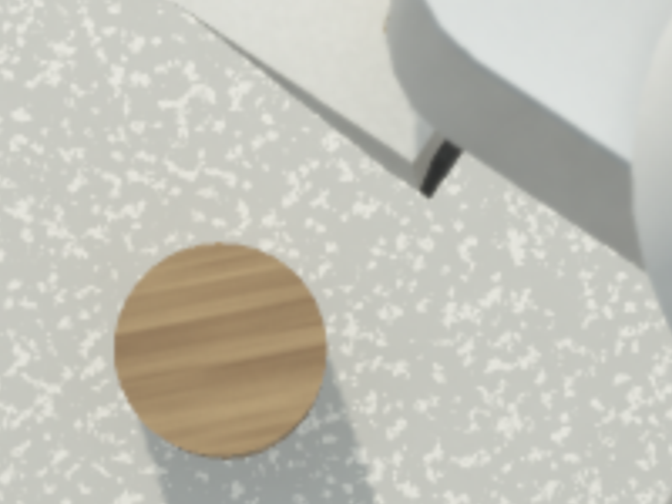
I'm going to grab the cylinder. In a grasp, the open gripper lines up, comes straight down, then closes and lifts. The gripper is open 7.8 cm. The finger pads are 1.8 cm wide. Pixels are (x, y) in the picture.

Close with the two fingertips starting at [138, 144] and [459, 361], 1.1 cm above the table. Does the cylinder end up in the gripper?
No.
